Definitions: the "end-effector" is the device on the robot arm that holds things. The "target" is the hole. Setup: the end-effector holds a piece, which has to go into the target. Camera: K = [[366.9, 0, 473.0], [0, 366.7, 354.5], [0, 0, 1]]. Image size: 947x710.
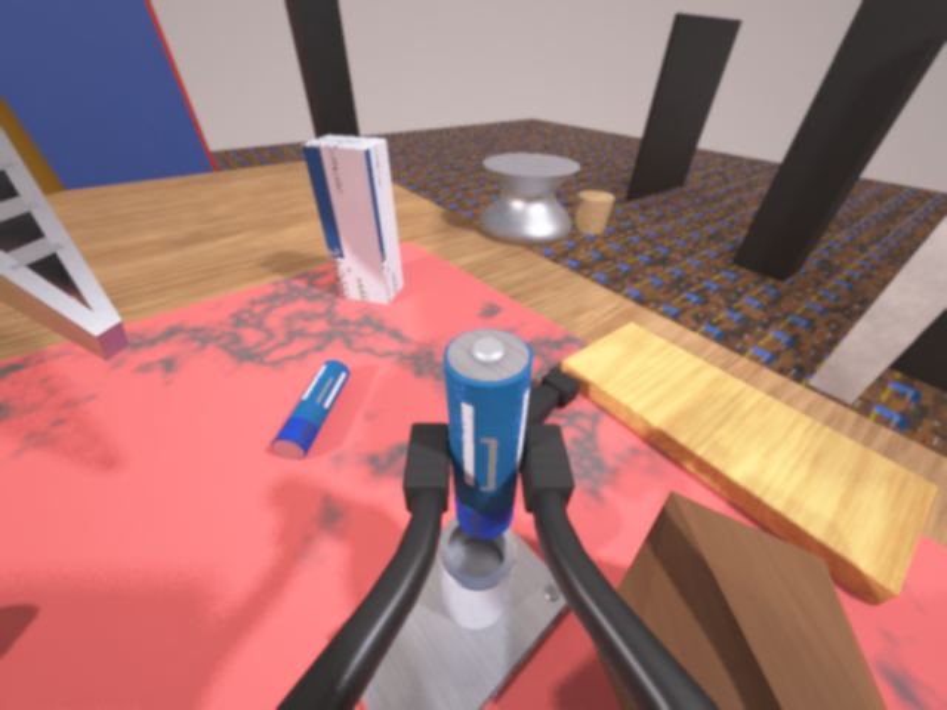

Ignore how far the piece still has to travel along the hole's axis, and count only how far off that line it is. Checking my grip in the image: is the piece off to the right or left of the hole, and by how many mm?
Right, 1.3 mm
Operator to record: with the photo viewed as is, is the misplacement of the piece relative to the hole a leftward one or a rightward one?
Rightward
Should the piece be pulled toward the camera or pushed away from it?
pulled
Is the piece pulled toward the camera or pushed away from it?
pushed
